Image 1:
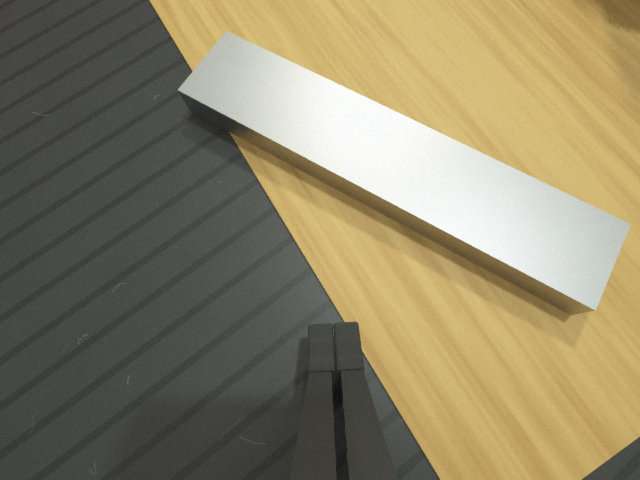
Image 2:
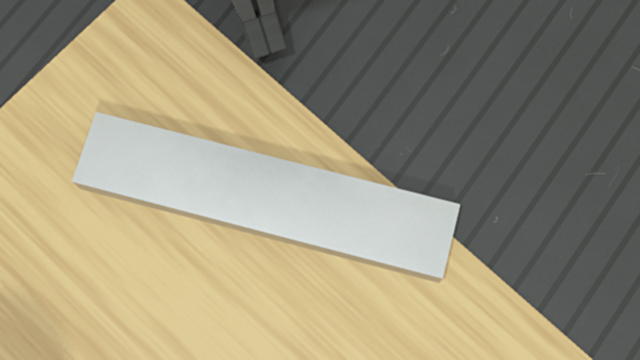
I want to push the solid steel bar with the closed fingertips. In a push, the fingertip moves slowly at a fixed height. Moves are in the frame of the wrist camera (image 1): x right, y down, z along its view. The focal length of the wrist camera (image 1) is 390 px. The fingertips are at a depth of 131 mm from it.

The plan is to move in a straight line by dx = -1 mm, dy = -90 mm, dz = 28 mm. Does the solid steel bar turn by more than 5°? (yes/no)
yes

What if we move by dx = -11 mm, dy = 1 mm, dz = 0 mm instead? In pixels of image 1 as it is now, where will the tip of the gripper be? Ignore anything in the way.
[302, 345]
